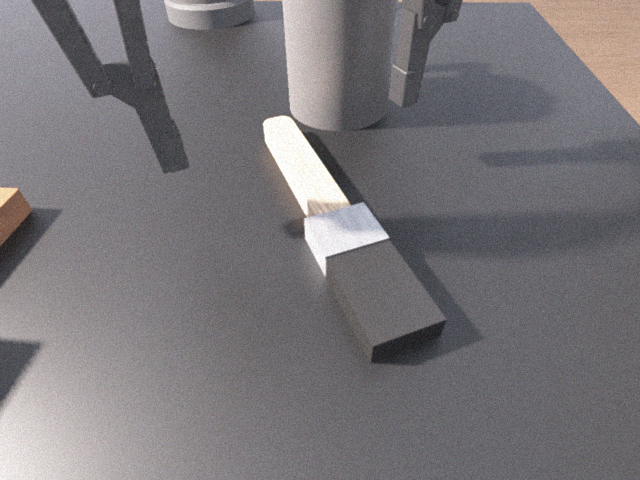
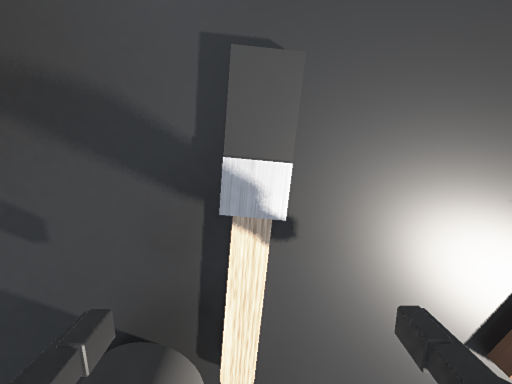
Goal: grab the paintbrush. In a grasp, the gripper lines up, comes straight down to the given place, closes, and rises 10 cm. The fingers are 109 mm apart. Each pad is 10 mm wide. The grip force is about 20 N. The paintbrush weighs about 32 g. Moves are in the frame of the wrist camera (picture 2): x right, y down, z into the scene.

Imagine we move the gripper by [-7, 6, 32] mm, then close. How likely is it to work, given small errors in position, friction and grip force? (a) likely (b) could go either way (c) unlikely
a

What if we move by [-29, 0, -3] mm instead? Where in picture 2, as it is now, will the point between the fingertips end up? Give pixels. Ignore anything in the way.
[176, 325]

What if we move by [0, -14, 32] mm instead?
[255, 264]

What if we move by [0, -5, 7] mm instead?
[255, 300]

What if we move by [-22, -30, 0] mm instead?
[198, 244]

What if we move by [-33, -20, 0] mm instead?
[169, 270]

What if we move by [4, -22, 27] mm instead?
[264, 249]

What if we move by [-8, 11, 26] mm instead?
[239, 316]
